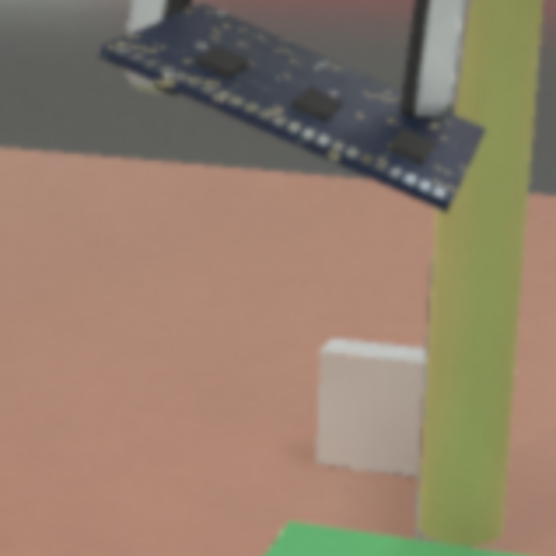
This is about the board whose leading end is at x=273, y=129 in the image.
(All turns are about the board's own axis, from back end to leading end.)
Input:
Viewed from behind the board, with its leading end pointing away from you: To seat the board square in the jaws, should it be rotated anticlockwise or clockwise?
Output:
clockwise

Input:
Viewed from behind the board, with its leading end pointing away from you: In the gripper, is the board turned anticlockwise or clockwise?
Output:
anticlockwise
